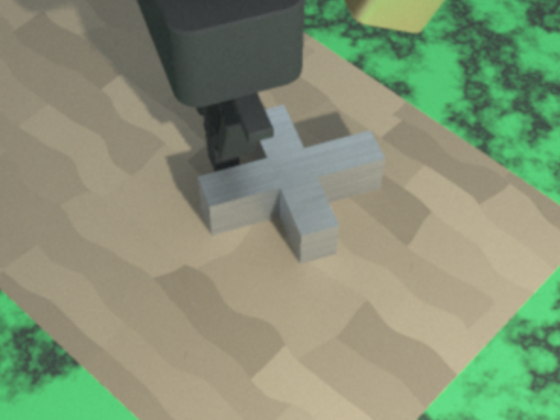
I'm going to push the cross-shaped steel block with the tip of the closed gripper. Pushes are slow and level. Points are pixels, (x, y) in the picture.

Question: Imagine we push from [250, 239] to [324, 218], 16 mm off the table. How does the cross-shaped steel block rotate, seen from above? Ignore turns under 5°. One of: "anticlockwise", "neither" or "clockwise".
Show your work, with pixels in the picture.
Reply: In the picture, it goes mostly right.
The center of mass is at [291, 182].
The push's line passes below the center of mass.
Pushing right, below the center of mass, turns it counterclockwise.
Answer: anticlockwise
